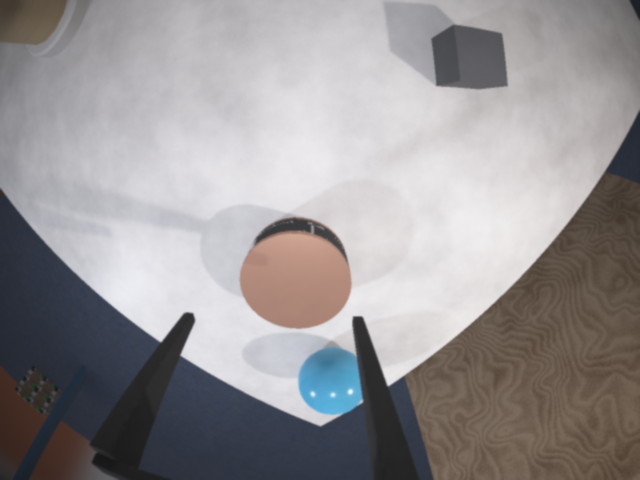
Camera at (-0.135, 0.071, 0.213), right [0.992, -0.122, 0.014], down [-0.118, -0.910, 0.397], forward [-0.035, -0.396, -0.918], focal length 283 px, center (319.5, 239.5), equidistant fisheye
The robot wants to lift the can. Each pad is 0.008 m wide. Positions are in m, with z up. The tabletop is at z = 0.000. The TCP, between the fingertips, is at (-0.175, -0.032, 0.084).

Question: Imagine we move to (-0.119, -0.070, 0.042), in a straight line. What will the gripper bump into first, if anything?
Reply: Nothing
